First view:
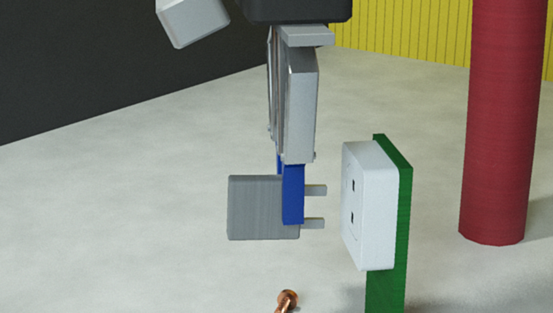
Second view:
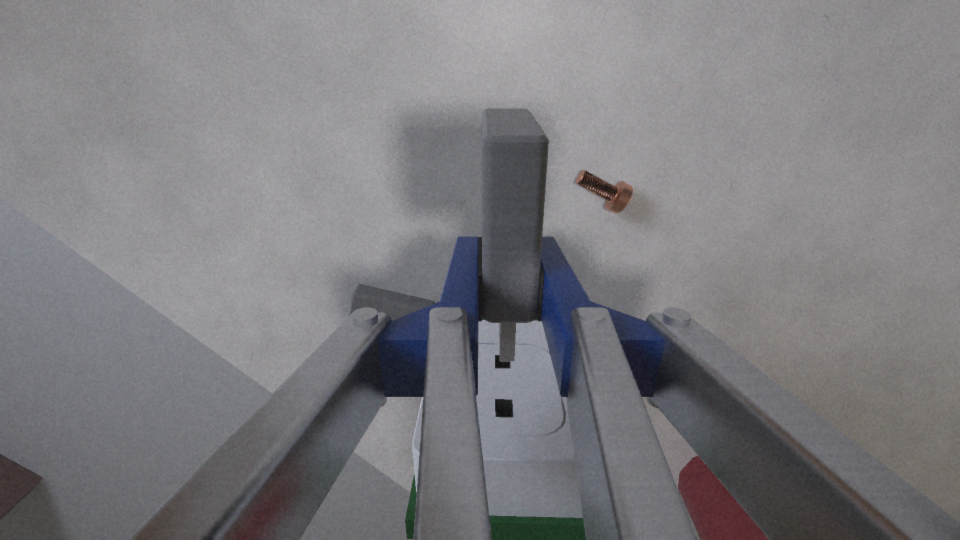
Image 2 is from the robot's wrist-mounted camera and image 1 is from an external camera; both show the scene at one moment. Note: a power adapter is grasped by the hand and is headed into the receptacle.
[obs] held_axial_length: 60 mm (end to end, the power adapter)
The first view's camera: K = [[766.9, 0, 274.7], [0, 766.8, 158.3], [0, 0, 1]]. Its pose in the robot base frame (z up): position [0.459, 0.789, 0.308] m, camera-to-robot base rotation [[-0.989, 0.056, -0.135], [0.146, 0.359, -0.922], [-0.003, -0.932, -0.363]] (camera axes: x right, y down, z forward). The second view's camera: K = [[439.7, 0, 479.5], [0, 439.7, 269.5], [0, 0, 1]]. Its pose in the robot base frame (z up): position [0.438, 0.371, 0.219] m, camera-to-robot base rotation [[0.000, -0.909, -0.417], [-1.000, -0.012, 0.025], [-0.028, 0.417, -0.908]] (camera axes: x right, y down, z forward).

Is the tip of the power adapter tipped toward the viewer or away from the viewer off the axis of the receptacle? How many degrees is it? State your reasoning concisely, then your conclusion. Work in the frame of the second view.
Tip at (504, 331)
50 mm back along its center line: (509, 163)
If it were straight, that would be at (509, 161)
The difference has a component of 2.2 px toward the viewer
At about 0.79 px/mm, that's 2.2 / 0.79 = 2.8 mm
Its back end leans asin(2.8 / 50) = 3° that way, so its tip points away from the viewer
Answer: 3 degrees away

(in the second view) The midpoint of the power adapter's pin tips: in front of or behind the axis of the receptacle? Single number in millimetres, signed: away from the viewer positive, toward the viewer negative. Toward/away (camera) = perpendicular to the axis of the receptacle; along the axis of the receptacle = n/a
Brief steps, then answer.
The second view: tip at (504, 331), receptacle at (503, 383)
The first view: tip at (325, 206), receptacle at (352, 201)
Let g be the gap along the axis, d the offset away from the second view's camera, and s the offset to the right in the second view
s ≈ -0.1 mm
In the second view it looks 14.8 mm out along the axis: 0.78 g + 0.63 d = 14.8
In the first view it looks 1.9 mm across the axis (down is positive): 0.89 d - 0.46 s = 1.9
Solving: g = 17.3 mm, d = 2.1 mm
Answer: 2.1

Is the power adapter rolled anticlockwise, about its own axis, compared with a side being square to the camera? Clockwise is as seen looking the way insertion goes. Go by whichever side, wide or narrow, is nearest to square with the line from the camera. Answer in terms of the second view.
yes

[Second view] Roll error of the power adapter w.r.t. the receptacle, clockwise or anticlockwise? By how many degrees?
2 degrees anticlockwise

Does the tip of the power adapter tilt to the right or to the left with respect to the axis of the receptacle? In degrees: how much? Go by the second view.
0 degrees

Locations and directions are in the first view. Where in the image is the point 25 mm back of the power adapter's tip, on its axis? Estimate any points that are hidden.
(285, 207)

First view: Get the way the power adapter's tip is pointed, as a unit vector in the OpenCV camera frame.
[0.99, 0.00, 0.16]

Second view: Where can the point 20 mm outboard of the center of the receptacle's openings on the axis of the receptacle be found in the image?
(504, 327)

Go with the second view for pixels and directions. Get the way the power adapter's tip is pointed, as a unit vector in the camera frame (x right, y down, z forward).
[0.00, 0.88, 0.47]

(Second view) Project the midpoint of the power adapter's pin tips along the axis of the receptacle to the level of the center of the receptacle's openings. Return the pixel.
(503, 378)

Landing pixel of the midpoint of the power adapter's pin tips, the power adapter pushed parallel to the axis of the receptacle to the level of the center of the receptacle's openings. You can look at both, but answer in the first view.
(352, 204)
